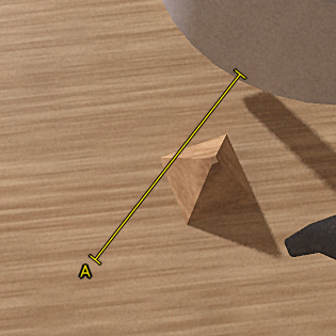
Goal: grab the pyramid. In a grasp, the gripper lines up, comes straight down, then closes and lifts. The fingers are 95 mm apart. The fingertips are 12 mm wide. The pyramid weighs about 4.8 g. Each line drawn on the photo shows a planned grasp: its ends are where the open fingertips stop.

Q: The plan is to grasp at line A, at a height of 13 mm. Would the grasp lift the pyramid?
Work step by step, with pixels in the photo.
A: Open fingertips: [95, 259] and [240, 74]
Way in: clear.
The fingers overlap it by 3 mm from their tips.
They only catch its edge, so the first finger pushes it aside.
Answer: No.
